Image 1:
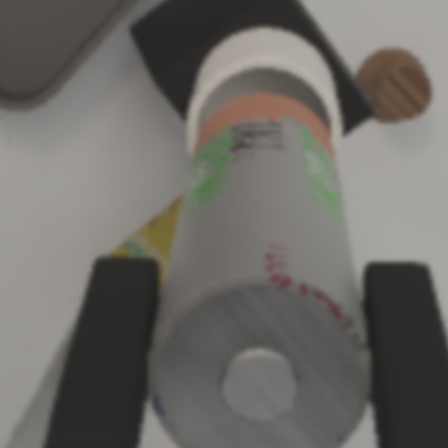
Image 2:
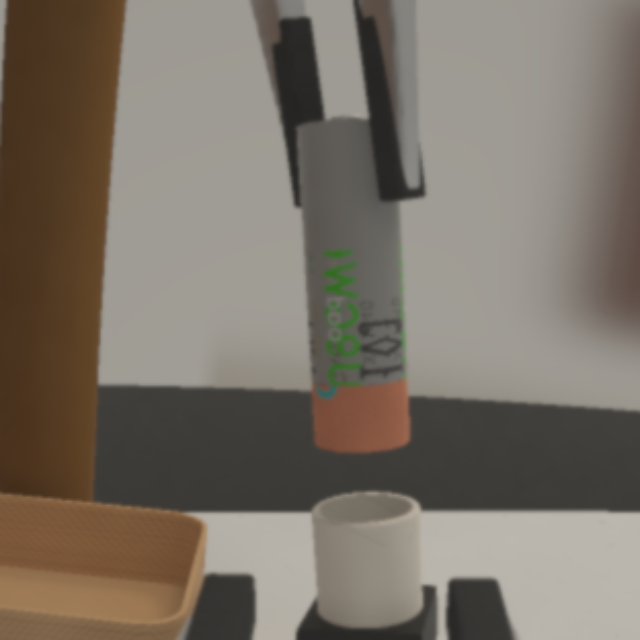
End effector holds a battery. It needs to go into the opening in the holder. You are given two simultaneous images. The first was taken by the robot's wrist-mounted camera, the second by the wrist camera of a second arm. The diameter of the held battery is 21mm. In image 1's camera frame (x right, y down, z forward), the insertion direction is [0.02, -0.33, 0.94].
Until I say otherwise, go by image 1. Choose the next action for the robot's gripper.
It's lined up and straight, so push it straight in.
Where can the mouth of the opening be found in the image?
(264, 134)
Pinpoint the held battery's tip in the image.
(263, 162)
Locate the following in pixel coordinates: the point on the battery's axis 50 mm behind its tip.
(261, 296)
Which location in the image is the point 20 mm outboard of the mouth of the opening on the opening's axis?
(263, 171)
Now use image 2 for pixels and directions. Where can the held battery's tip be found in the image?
(362, 442)
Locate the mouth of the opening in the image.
(365, 507)
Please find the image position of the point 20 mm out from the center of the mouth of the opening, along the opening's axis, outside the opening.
(361, 421)
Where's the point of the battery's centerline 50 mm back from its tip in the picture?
(351, 215)
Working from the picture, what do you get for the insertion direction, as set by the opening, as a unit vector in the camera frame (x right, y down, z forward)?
[0.05, 0.94, 0.33]
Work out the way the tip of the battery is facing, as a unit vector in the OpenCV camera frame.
[0.05, 0.94, 0.33]
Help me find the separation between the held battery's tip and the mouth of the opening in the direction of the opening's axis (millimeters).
15.3 mm
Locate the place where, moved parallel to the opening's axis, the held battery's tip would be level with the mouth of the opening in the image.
(365, 507)
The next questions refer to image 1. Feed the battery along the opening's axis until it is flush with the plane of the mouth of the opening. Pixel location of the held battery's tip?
(264, 135)
